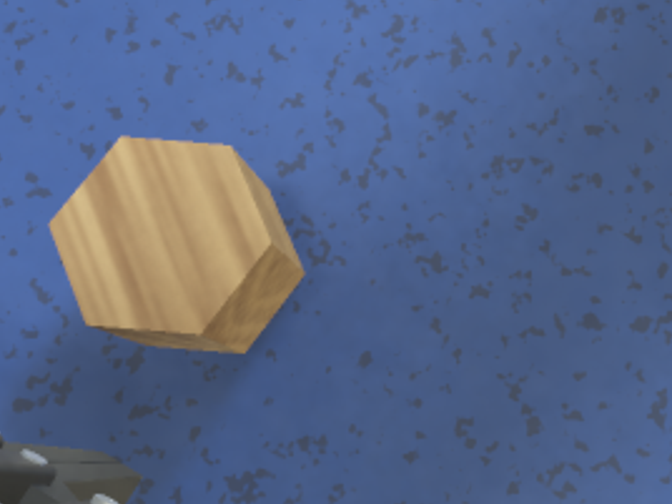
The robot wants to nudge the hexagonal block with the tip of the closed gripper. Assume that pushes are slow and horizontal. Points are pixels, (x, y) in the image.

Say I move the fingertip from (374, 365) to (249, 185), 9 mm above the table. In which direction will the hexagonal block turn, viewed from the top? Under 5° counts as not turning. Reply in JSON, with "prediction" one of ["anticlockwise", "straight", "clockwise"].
{"prediction": "anticlockwise"}
